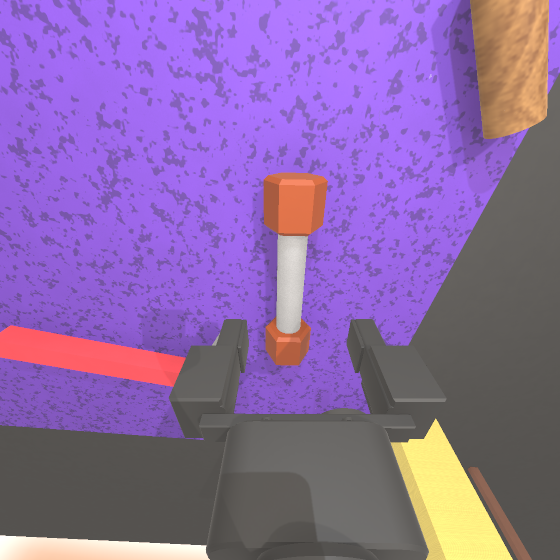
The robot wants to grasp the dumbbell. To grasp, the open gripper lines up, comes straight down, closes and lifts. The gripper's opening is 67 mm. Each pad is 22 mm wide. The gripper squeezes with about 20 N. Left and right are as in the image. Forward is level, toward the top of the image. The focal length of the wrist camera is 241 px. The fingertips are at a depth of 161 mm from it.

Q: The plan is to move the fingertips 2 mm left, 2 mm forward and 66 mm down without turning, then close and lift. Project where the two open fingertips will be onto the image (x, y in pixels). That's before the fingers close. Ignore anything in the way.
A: (254, 279) and (329, 279)

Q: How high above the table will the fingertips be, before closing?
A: 17 mm

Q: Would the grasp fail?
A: No.
